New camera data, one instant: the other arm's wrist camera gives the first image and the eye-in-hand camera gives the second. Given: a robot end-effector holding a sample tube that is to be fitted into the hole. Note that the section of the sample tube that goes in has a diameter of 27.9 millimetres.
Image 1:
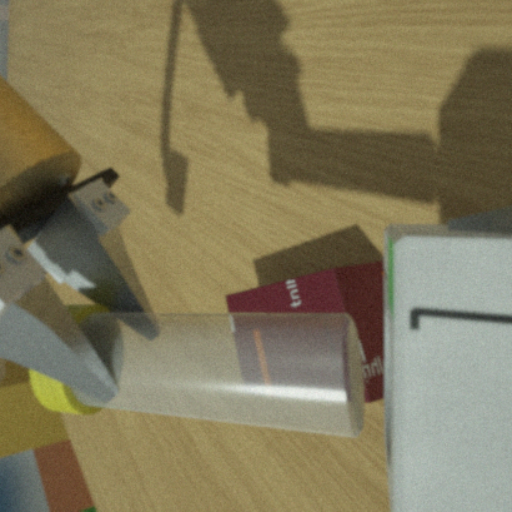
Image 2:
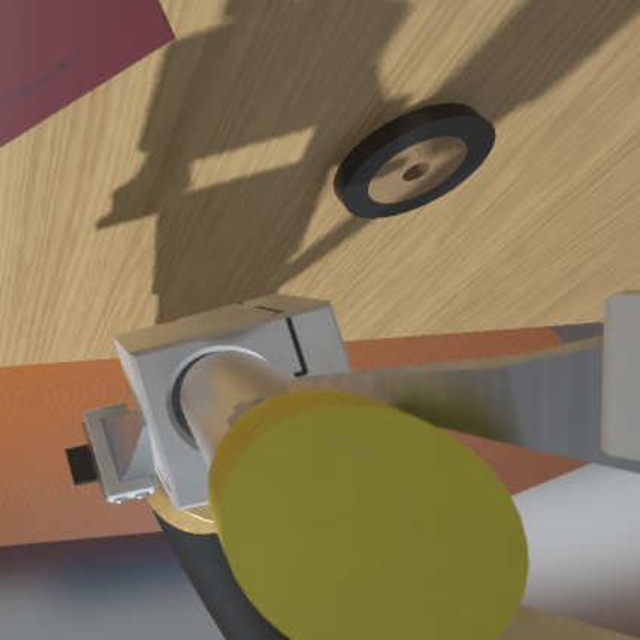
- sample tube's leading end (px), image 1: (356, 373)
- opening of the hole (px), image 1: (387, 384)
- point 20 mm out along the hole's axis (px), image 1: (297, 370)
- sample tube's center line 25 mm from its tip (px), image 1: (255, 367)
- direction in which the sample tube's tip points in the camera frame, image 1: [0.87, -0.11, -0.47]
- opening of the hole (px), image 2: (226, 402)
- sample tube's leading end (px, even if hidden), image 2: (232, 399)
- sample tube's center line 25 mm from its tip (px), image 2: (252, 419)
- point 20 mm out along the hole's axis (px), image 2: (250, 421)
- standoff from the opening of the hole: 7 mm
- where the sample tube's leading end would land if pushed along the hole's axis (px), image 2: (225, 393)
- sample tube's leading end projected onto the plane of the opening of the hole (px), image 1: (386, 377)

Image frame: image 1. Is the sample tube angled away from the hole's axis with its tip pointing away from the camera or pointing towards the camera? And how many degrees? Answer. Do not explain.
6° towards

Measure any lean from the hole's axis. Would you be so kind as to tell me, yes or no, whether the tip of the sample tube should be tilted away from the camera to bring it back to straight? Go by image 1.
Yes

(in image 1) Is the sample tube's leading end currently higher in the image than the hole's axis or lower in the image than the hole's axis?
higher

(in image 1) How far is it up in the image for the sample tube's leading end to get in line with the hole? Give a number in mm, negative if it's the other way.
-1

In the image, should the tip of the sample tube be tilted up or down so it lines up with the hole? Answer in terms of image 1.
down

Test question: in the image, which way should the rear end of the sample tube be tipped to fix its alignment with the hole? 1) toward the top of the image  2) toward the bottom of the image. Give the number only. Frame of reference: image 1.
1

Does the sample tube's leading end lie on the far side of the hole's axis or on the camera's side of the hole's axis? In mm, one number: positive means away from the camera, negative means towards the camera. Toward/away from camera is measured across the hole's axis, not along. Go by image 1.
+2

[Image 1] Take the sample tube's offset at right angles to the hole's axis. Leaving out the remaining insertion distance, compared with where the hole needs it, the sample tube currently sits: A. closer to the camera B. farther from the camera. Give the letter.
B

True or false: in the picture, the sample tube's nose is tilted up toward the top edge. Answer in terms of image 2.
False
